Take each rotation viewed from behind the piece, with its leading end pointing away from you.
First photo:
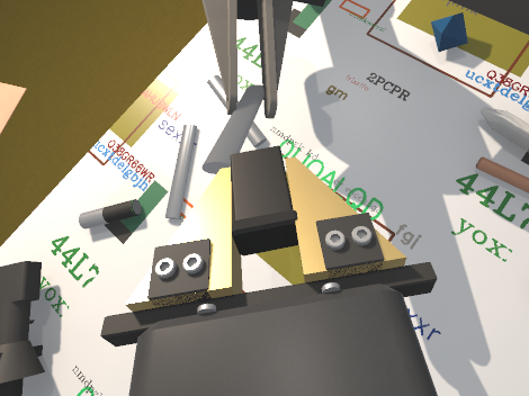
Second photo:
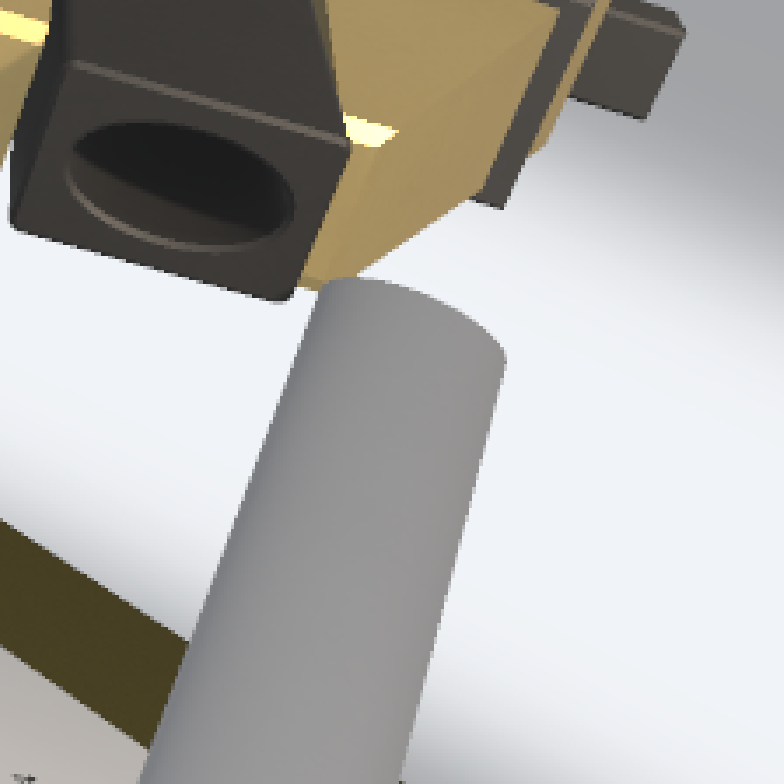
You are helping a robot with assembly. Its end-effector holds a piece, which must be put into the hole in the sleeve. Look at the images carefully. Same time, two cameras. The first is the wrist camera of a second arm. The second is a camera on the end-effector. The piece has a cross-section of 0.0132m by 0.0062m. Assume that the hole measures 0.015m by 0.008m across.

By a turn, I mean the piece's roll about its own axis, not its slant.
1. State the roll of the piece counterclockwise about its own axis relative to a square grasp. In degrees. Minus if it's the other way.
-18
